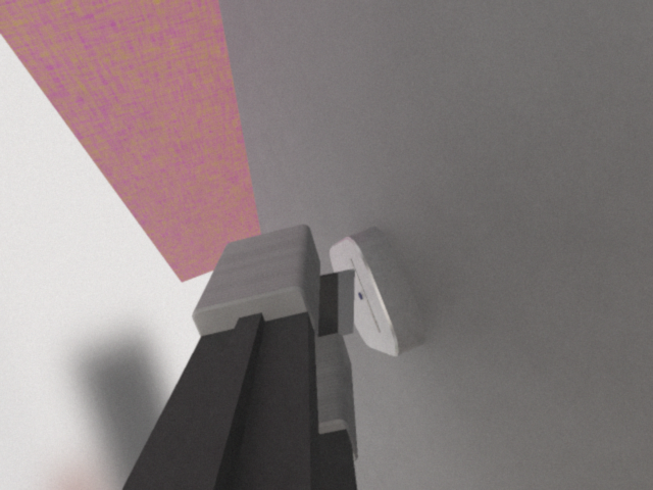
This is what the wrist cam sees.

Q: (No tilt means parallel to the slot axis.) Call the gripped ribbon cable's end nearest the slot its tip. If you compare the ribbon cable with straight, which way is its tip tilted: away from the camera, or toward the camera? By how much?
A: Away from the camera, 7 degrees

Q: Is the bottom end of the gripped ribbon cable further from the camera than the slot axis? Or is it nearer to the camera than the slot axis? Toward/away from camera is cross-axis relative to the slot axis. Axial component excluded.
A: nearer

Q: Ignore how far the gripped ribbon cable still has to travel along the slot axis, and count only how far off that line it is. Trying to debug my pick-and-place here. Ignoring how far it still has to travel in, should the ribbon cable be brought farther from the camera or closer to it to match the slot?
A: Farther

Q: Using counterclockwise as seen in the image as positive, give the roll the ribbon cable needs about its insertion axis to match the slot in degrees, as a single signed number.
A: 36

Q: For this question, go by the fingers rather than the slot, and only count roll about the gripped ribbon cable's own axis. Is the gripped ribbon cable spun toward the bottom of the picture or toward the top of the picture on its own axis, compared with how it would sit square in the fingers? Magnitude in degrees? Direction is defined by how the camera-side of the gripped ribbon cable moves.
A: down, 11 degrees

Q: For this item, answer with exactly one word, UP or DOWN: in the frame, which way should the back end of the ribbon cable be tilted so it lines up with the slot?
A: DOWN

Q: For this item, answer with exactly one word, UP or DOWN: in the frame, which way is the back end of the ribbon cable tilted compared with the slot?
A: UP

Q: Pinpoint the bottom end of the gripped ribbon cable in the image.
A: (353, 302)

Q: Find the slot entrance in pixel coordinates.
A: (365, 295)

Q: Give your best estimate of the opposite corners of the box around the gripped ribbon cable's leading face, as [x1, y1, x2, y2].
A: [352, 268, 354, 333]

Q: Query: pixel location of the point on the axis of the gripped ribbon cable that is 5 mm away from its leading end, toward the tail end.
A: (333, 306)

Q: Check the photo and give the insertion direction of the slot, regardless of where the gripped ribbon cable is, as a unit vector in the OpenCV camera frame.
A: [0.91, -0.35, 0.20]

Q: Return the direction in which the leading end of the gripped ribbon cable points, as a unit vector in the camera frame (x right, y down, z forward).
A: [0.94, -0.17, 0.29]

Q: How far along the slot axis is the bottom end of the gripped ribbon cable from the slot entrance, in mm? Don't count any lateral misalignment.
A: 4.2 mm

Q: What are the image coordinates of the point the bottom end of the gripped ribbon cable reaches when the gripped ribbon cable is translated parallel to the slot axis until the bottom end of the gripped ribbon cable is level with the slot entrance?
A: (369, 295)

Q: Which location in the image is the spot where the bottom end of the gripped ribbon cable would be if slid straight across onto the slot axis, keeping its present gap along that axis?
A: (349, 302)
